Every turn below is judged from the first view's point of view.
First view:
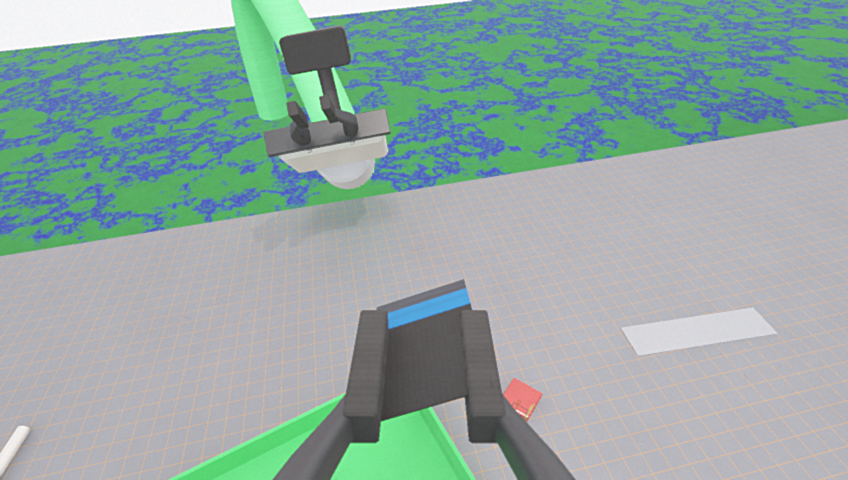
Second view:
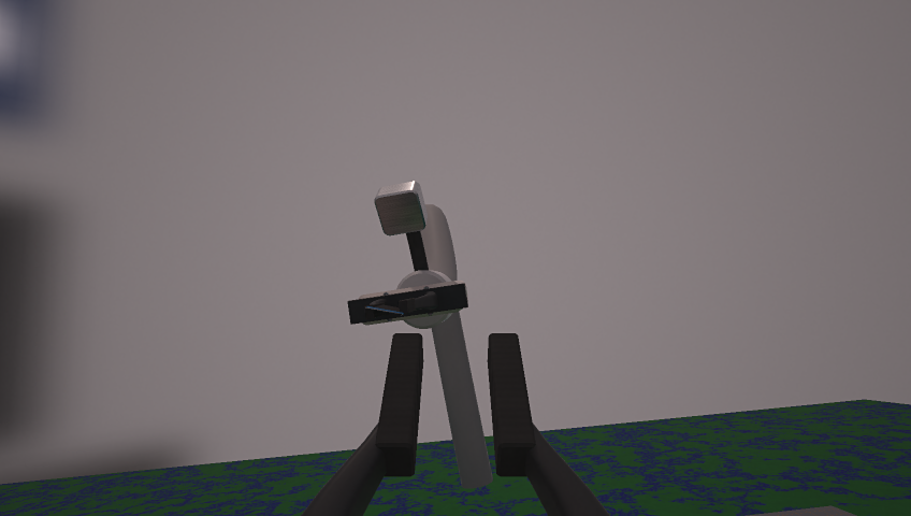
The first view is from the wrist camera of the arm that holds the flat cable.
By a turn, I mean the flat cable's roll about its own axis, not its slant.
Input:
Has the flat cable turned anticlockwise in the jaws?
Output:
yes
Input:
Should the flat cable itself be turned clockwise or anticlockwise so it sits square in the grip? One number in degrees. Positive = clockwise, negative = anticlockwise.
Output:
19
